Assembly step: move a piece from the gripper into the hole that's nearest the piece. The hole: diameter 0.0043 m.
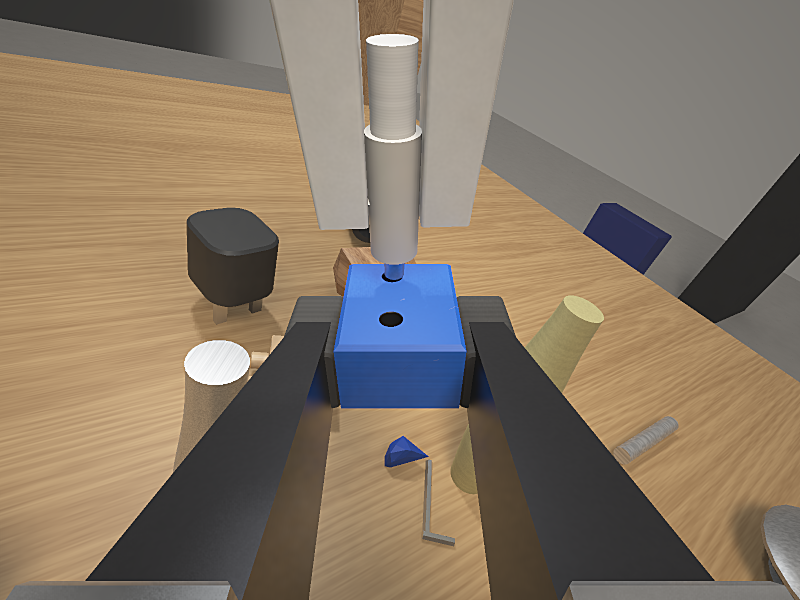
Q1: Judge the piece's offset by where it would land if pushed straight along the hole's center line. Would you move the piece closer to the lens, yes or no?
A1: No
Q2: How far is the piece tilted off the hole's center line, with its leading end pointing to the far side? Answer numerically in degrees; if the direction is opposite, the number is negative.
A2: 7
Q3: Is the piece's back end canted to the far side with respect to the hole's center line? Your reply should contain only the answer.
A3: No
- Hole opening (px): (392, 276)
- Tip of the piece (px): (394, 273)
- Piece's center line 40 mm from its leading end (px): (392, 59)
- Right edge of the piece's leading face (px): (404, 273)
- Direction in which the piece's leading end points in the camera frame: [0.00, 0.73, 0.69]
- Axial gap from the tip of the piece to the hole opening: 1 mm
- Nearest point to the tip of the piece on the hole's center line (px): (392, 270)
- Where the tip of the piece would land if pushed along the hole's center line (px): (394, 279)
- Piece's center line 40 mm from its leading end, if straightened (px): (392, 53)
